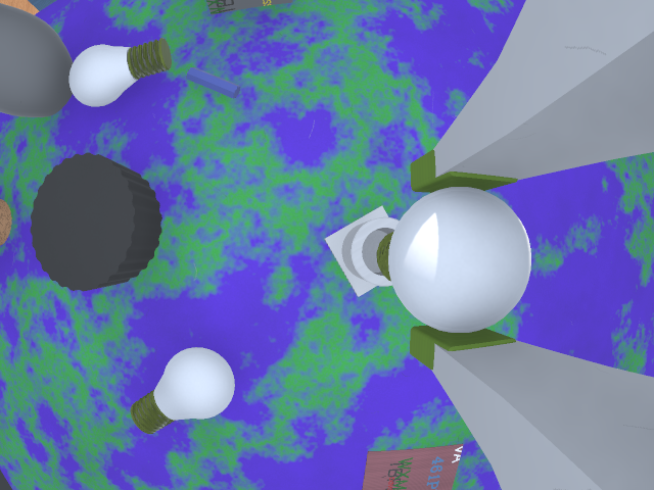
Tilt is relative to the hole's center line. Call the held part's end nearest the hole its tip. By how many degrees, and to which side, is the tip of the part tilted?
3° to the left
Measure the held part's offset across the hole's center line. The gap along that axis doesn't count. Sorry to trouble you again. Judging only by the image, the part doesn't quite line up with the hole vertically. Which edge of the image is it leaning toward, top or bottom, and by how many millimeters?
Bottom, 1.3 mm
